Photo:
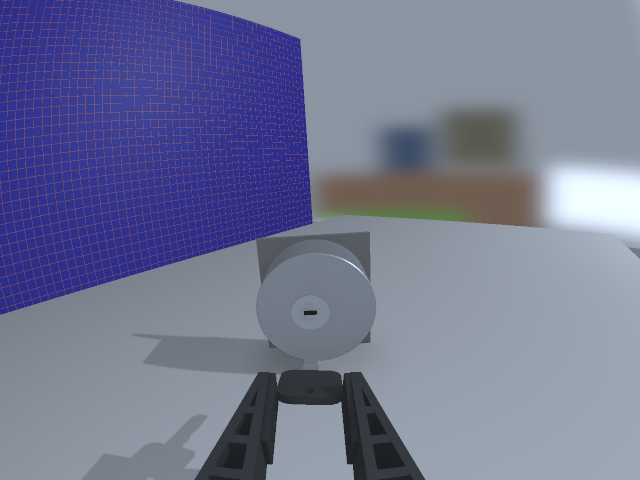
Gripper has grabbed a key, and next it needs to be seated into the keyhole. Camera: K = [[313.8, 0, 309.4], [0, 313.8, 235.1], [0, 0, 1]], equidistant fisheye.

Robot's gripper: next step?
Swing the key's rear end 13° further from the camera, pivoting on its leading end. Turn it 4° anticlockwise, as seen from its rear end. Move the key 2.2 mm to the left. Then slide it straight in.
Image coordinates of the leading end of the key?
(313, 351)
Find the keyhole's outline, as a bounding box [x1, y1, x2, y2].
[303, 310, 317, 315]
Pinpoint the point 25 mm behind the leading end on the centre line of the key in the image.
(311, 371)
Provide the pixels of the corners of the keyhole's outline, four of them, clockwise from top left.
(303, 310), (316, 310), (317, 314), (304, 315)
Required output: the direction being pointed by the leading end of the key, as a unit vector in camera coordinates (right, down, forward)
[0.04, 0.02, 1.00]
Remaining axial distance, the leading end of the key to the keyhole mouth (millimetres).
44.2 mm
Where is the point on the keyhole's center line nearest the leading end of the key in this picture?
(309, 351)
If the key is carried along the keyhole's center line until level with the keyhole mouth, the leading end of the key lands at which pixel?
(314, 312)
